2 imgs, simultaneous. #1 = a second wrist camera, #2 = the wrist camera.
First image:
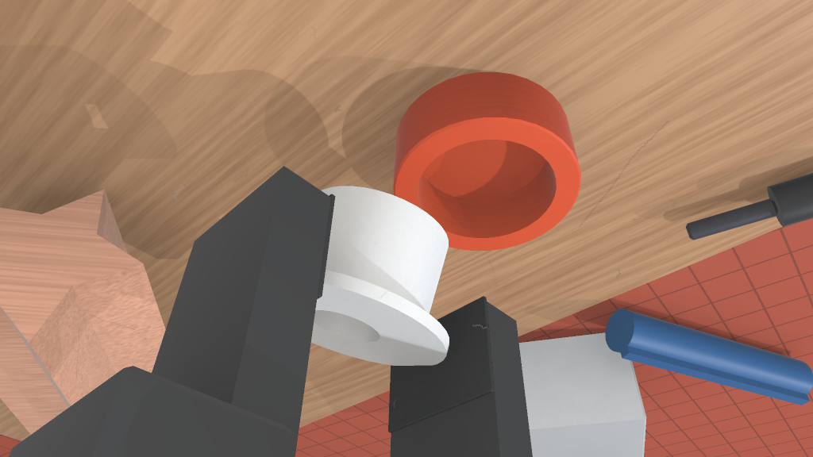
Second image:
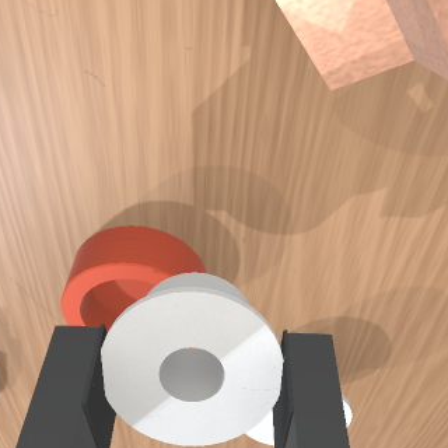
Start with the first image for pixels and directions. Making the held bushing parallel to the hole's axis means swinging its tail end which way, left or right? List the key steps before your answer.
Leading end at [378, 227]
10 mm back along its center line: [361, 278]
If it were straight, that would be at [376, 273]
The difference has a component of 16.4 px left
At about 6.07 px/mm, that's 16.4 / 6.07 = 2.7 mm
Its tail end leans asin(2.7 / 10) = 16° that way, so its leading end points right
=> right
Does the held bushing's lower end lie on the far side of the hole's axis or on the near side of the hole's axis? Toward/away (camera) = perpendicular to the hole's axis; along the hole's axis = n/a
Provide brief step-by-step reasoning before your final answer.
The first image: leading end at [378, 227], hole at [486, 192]
The second image: leading end at [196, 326], hole at [133, 317]
Let g be the gap along the axis, d the offset away from the first image's camera, and s the offset to the right in the first image
s ≈ -19.5 mm
In the first image it looks 4.0 mm out along the axis: 0.71 g + 0.7 d + 0.08 s = 4.0
In the second image it looks -0.6 mm out along the axis: 0.75 g - 0.31 d + 0.58 s = -0.6
Solving: g = 12.4 mm, d = -4.6 mm
=> near side
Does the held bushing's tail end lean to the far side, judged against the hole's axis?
yes
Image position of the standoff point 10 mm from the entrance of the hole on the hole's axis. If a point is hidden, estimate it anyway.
[490, 232]
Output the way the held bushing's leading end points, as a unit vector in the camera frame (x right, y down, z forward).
[0.28, -0.85, 0.45]
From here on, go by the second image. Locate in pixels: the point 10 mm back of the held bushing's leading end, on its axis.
[194, 350]
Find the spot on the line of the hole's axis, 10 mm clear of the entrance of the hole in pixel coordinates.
[127, 349]
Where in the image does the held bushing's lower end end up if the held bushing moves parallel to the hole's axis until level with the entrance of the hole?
[199, 286]
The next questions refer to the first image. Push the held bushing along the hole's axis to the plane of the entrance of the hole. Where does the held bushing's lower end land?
[382, 178]
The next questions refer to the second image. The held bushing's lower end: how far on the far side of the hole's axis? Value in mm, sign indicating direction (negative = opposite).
-14.0
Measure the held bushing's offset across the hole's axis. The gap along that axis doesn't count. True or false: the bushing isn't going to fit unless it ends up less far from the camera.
False
